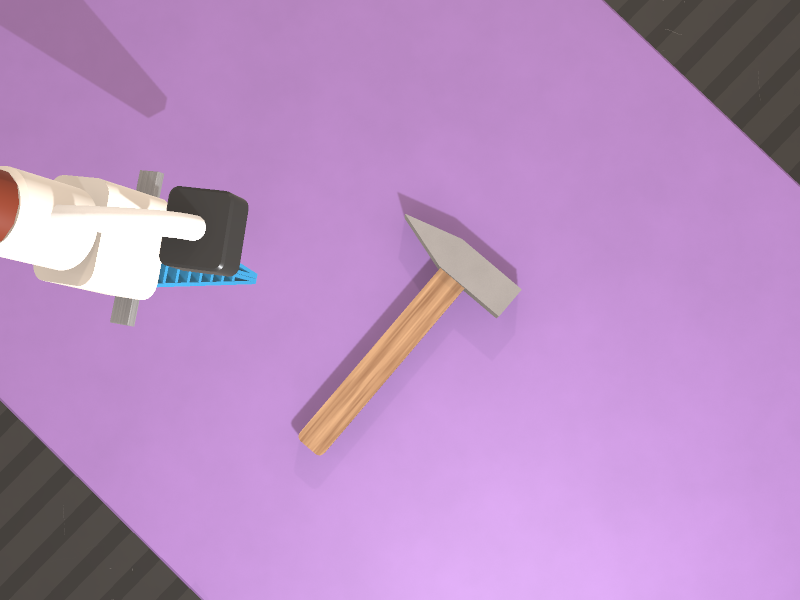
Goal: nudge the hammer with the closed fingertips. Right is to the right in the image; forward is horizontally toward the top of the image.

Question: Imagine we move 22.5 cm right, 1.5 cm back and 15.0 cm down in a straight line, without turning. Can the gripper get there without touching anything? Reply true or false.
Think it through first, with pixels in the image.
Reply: Path of the gripper's tip: (246, 277) to (555, 312)
Height above the table: 17.1 cm to 2.1 cm
Nothing is in the way.
Answer: true
